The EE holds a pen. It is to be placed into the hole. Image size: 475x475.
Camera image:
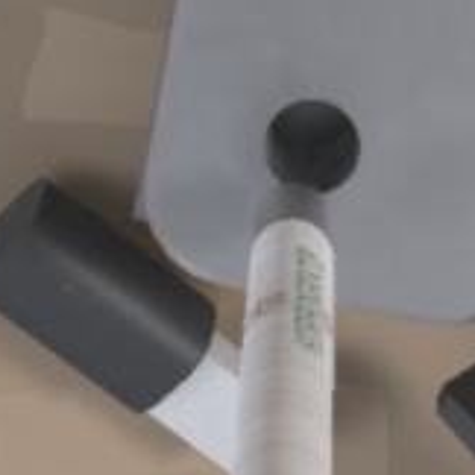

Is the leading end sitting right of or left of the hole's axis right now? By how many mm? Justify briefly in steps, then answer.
Leading end at [293, 218], hole at [312, 147]
Gap along the axis ≈ 10.3 mm
Pushed straight in, it lands at [295, 194]
Its miss has a component of 17.1 px left
Scale that way ≈ 9.23 px/mm
Offset = 17.1 / 9.23 = 1.9 mm
Final answer: 1.9 mm left

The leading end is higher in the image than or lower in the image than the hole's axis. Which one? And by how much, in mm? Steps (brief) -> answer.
Leading end at [293, 218], hole at [312, 147]
Gap along the axis ≈ 10.3 mm
Pushed straight in, it lands at [295, 194]
Its miss has a component of 46.8 px down in the image
Scale that way ≈ 9.1 px/mm
Offset = 46.8 / 9.1 = 5.1 mm
Final answer: 5.1 mm lower

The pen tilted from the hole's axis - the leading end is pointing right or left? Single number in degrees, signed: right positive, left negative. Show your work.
Leading end at [293, 218]
50 mm back along its center line: [286, 374]
If it were straight, that would be at [284, 360]
The difference has a component of 1.7 px right
At about 11.17 px/mm, that's 1.7 / 11.17 = 0.2 mm
Its back end leans asin(0.2 / 50) = 0° that way
Final answer: 0

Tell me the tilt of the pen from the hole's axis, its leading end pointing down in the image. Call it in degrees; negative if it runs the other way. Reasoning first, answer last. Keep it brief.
Leading end at [293, 218]
50 mm back along its center line: [286, 374]
If it were straight, that would be at [284, 360]
The difference has a component of 14.6 px down in the image
At about 10.71 px/mm, that's 14.6 / 10.71 = 1.4 mm
Its back end leans asin(1.4 / 50) = 2° that way, so its leading end points up in the image
Final answer: -2

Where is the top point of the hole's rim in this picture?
[311, 99]

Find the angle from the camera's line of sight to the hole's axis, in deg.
13

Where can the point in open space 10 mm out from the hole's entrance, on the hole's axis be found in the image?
[311, 169]
